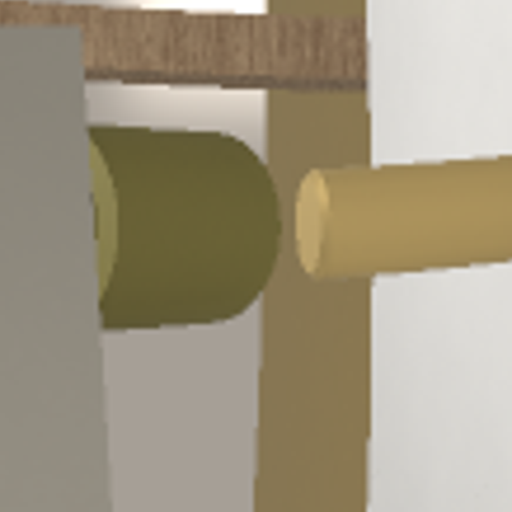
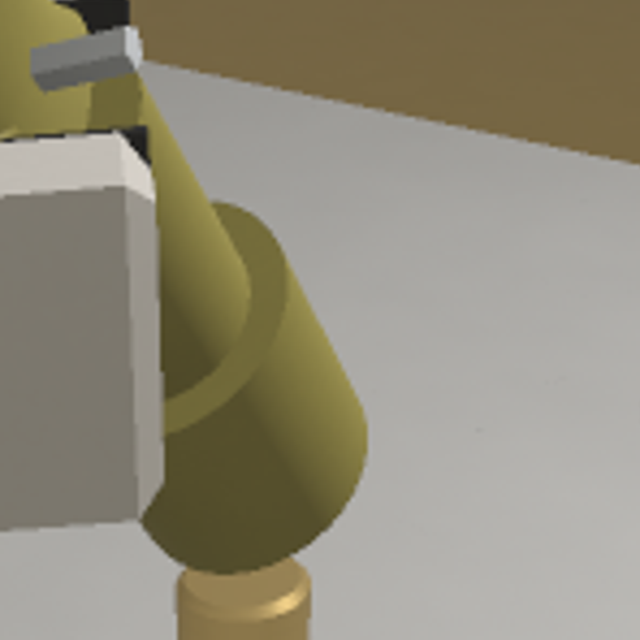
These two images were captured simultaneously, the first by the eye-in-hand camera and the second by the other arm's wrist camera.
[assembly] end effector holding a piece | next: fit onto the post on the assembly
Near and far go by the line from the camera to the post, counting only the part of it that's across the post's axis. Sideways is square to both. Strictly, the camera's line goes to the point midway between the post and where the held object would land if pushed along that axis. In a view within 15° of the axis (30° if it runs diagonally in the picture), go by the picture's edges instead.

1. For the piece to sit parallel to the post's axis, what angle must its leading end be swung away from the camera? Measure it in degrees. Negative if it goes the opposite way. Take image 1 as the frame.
-34

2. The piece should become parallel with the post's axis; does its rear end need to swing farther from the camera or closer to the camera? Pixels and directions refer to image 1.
Farther
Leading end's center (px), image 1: (210, 227)
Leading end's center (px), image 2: (251, 466)
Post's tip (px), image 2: (242, 576)

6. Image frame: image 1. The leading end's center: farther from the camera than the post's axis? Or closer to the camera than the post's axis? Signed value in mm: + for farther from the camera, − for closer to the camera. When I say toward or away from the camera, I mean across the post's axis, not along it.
0.8
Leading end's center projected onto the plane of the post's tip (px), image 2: (251, 572)
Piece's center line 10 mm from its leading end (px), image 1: (136, 228)
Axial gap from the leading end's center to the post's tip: 10.1 mm
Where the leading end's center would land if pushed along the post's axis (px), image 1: (305, 222)
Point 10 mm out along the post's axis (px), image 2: (242, 470)
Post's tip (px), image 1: (308, 225)

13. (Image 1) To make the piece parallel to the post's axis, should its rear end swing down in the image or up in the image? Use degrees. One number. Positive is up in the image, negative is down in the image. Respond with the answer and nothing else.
-1
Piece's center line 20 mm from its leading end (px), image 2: (160, 325)

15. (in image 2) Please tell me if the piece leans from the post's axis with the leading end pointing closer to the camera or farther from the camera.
Farther
